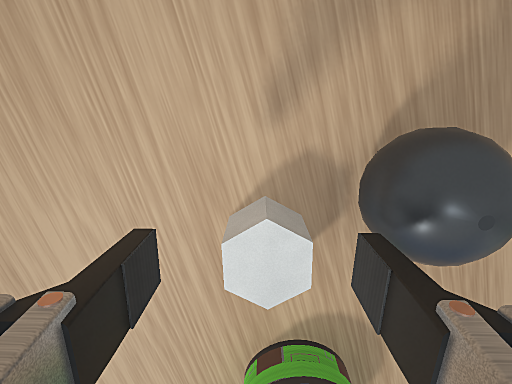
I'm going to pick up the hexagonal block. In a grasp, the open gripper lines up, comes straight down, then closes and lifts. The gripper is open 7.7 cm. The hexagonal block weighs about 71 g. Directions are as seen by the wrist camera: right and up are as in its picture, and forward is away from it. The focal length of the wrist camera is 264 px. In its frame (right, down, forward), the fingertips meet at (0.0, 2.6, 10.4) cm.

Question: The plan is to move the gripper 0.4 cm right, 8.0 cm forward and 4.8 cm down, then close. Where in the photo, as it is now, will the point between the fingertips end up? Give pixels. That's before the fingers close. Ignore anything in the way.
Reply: (262, 298)

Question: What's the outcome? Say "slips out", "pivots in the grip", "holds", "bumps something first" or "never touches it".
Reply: never touches it

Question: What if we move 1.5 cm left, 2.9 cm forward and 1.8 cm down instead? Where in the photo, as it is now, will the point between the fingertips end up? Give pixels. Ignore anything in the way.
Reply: (226, 278)

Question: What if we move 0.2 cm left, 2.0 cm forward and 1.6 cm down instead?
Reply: (252, 281)

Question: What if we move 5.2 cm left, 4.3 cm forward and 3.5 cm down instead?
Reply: (162, 301)
